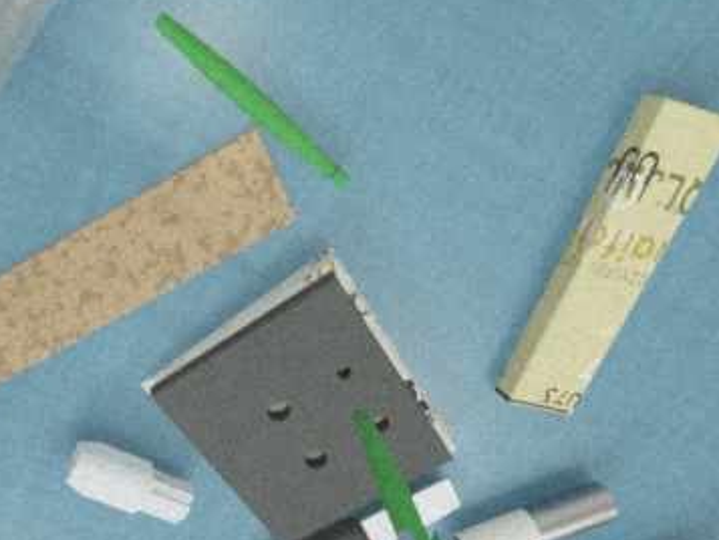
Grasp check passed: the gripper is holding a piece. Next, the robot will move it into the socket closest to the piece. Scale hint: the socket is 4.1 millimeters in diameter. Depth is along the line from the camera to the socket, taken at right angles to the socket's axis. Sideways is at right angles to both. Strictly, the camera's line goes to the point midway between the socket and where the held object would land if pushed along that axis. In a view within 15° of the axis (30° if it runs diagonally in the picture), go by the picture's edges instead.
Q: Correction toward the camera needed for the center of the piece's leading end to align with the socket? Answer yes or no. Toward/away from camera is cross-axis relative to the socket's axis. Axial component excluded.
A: no

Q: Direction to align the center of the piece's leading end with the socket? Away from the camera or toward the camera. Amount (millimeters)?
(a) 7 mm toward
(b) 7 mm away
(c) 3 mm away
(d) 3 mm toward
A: c

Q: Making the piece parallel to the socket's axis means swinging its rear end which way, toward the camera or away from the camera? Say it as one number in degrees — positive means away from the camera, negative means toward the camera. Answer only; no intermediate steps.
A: 0.0
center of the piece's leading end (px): (361, 414)
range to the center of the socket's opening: 20.6 cm
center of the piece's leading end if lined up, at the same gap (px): (365, 423)
